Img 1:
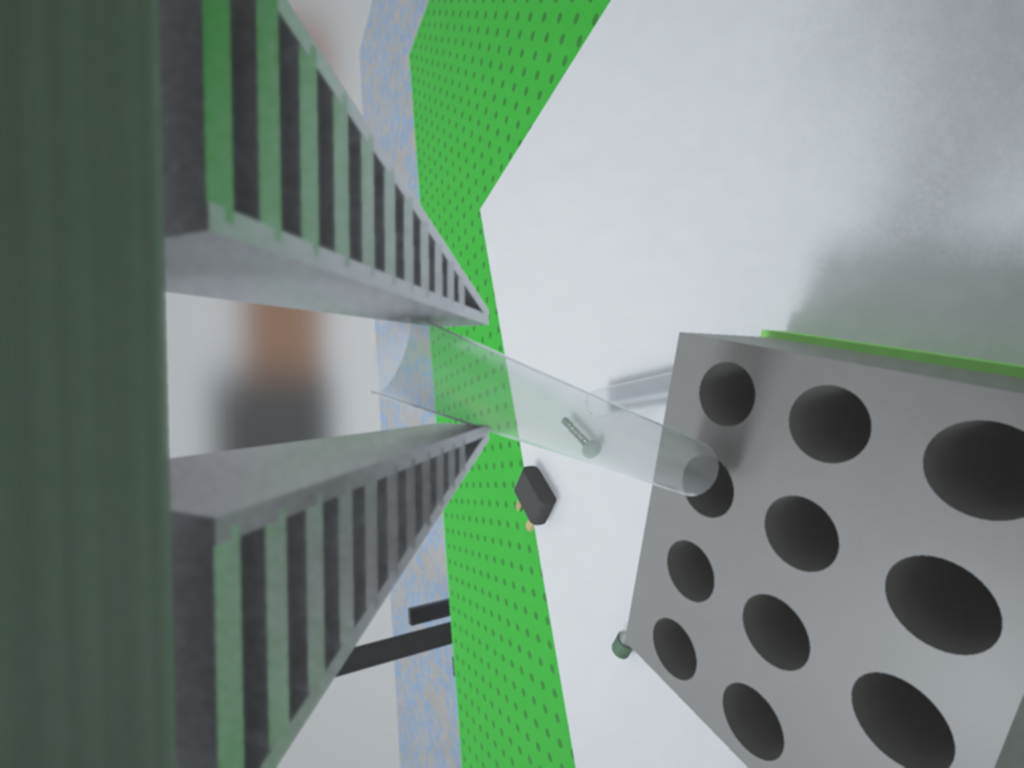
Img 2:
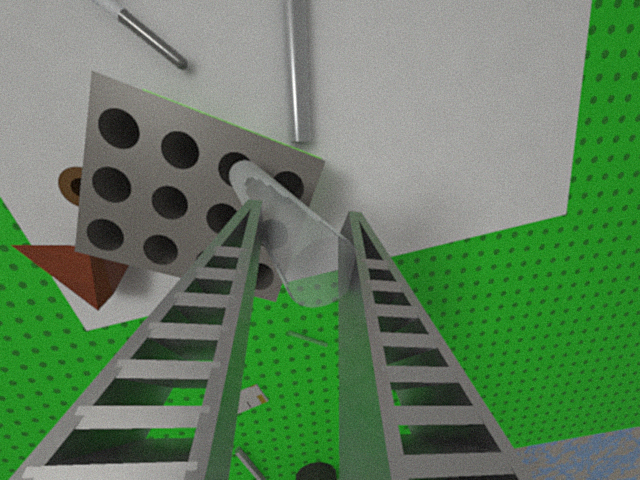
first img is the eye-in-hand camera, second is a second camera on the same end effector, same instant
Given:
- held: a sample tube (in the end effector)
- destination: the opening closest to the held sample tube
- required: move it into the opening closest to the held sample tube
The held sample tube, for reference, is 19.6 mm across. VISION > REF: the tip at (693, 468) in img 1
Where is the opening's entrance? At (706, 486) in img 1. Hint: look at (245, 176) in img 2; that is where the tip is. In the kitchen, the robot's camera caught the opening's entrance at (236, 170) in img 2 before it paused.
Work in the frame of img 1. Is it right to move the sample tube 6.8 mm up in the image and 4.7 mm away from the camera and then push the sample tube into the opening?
Not yet. That move goes the wrong way. Tilt the sample tube's rear end 16.5° down in the image and 11.2° away from the camera, pivoting on its tip. Move the sample tube 6.8 mm down in the image and 4.7 mm away from the camera. Then push it straight in.
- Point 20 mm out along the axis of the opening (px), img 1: (667, 492)
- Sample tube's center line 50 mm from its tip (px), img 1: (596, 431)
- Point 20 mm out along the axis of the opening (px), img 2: (228, 171)
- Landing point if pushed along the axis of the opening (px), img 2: (248, 175)
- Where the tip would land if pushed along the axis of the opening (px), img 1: (712, 466)
